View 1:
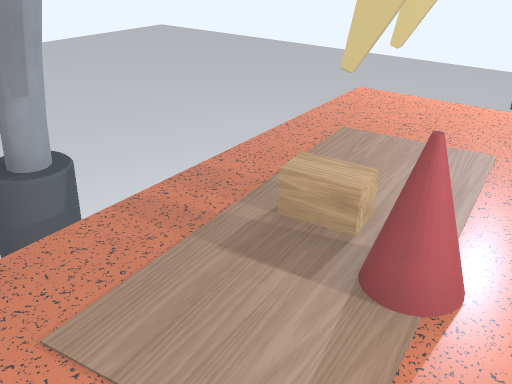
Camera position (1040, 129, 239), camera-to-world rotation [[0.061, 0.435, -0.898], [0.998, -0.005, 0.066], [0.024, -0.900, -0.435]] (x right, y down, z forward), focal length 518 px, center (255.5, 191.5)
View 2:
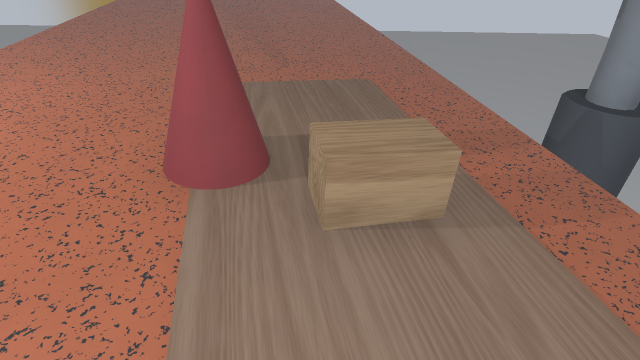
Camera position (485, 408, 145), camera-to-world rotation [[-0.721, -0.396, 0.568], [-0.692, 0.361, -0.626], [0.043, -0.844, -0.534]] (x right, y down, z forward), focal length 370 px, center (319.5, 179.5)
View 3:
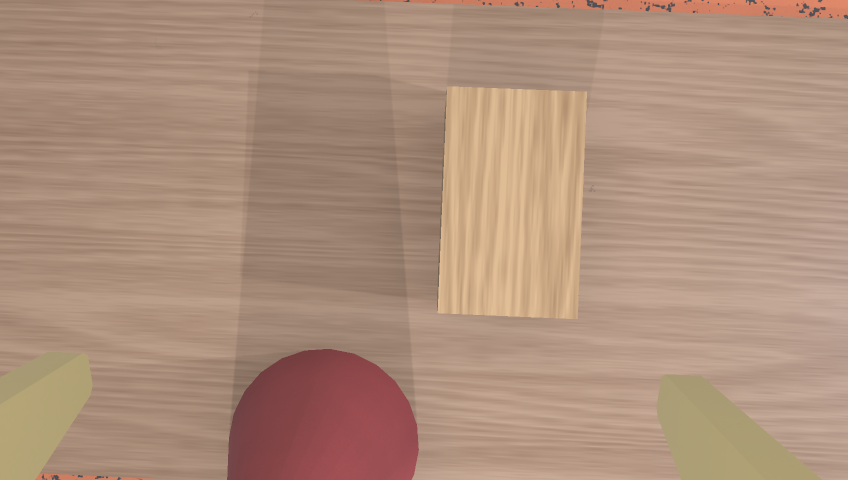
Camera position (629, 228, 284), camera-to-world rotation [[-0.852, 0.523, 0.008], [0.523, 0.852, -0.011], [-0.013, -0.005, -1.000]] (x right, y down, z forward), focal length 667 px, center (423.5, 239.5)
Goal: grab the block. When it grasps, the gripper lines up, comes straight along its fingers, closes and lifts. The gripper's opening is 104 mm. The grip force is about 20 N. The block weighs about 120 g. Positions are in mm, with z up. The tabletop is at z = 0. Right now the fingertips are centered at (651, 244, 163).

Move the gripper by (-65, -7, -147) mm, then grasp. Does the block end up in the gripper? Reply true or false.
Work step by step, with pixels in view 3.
Open fingertips: (404, 203) and (663, 212)
Their height above the table: 16 mm
Way in: clear.
The fingers overlap it by 37 mm from their tips.
Width at the pads: 49 mm
Once gripped, the pads press on it head-on.
Weight: about 120 g
Center of mass: (504, 206)
The pads can hold that.
Answer: true

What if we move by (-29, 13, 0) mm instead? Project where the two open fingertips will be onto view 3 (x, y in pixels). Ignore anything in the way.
(262, 350) and (835, 371)
